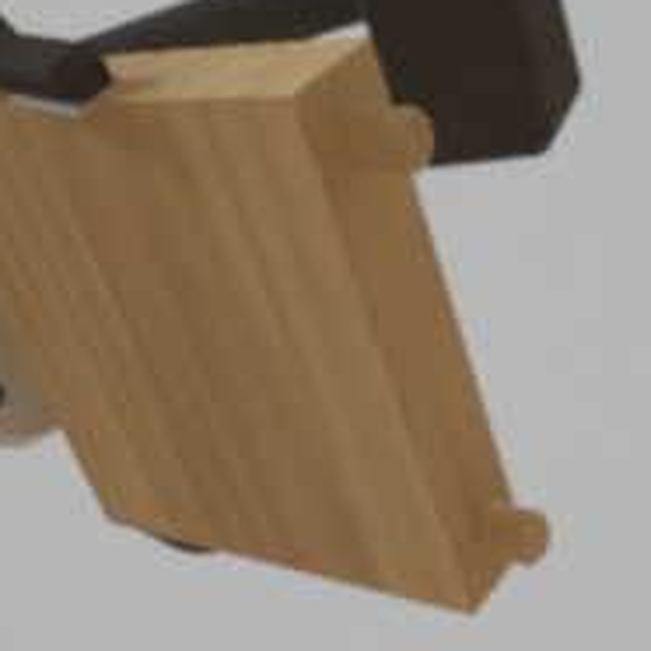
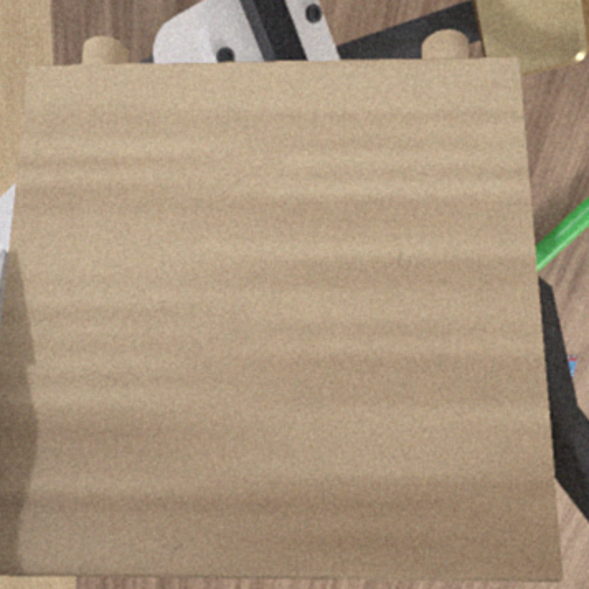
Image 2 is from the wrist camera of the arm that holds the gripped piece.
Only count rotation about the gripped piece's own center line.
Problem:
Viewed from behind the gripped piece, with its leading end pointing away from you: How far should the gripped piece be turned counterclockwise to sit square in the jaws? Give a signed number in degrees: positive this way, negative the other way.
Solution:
-9
